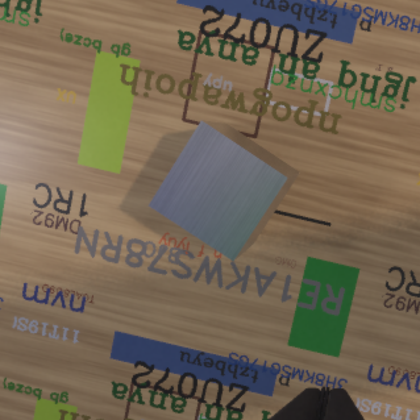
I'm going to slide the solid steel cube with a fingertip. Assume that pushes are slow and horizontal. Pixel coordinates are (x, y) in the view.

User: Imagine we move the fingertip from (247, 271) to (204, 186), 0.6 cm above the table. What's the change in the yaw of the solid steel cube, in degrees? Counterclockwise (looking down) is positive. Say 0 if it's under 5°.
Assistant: -42
